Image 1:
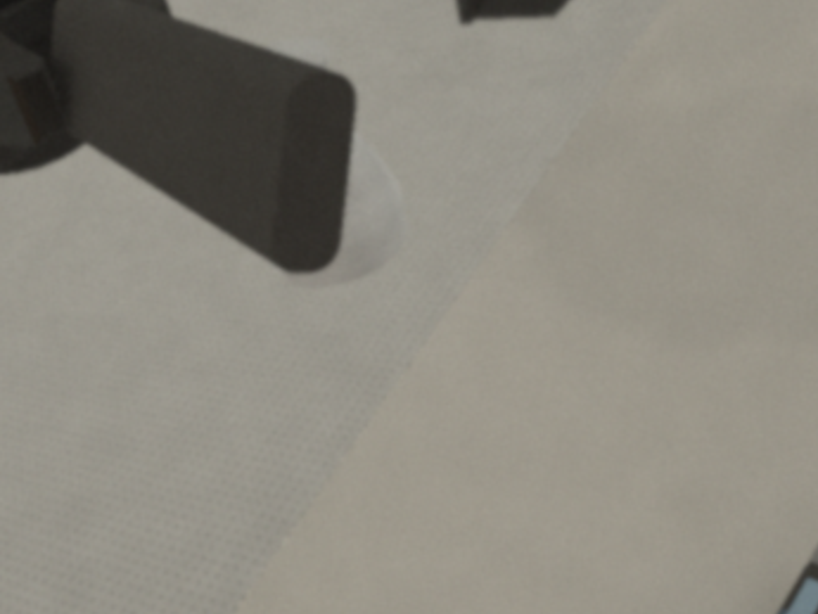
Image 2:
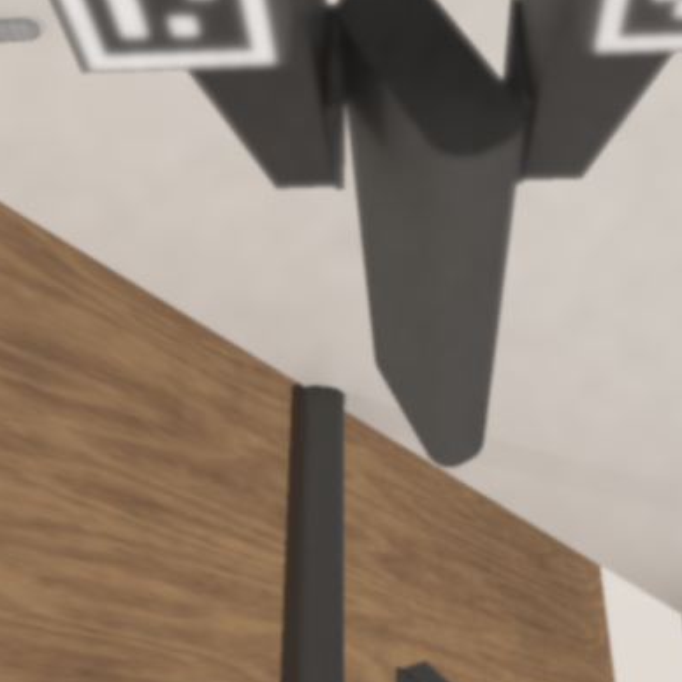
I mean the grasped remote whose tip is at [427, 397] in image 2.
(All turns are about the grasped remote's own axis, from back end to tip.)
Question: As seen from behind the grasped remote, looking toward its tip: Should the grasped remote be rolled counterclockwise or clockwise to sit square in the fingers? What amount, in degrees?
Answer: Clockwise, 27 deg
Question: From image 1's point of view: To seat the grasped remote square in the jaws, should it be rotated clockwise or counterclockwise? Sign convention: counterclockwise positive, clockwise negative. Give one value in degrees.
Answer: 27
